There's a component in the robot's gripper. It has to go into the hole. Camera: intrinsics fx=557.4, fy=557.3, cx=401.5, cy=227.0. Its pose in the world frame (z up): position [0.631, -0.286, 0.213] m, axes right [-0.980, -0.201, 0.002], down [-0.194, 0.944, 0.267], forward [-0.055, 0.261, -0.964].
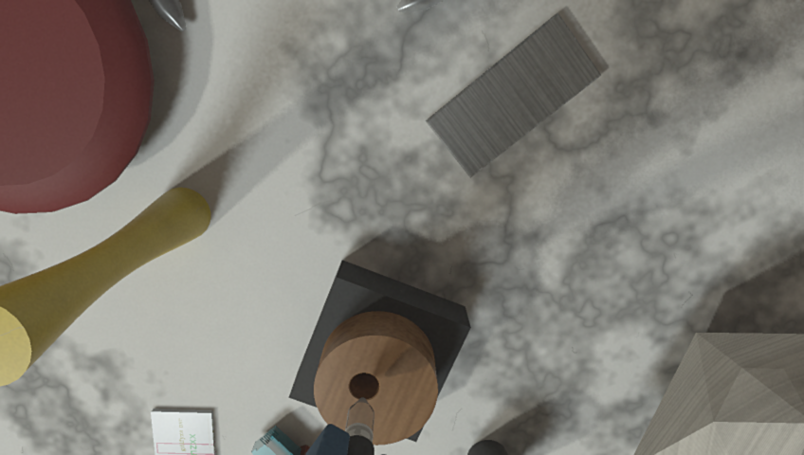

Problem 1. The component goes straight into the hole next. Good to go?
Yes. It's lined up and straight, so push it straight in.
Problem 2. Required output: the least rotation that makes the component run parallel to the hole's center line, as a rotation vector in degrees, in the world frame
[0, 0, 0]
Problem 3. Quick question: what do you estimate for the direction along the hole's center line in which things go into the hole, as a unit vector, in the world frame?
[0.00, 0.00, -1.00]
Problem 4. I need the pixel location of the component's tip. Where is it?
(362, 400)
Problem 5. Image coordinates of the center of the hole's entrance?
(364, 386)
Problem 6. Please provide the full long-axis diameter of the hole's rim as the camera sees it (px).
30
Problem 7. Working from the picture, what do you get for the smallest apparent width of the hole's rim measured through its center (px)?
26
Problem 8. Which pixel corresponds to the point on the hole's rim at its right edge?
(379, 388)
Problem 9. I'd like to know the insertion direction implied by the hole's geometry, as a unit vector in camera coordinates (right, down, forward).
[0.00, -0.27, 0.96]
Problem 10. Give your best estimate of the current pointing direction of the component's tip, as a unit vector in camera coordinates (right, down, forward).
[0.00, -0.27, 0.96]
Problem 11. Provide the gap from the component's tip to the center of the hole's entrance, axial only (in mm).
7
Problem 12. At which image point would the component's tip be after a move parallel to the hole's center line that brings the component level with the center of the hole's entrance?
(364, 388)
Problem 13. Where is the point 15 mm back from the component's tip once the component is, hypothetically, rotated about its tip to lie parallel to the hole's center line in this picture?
(359, 430)
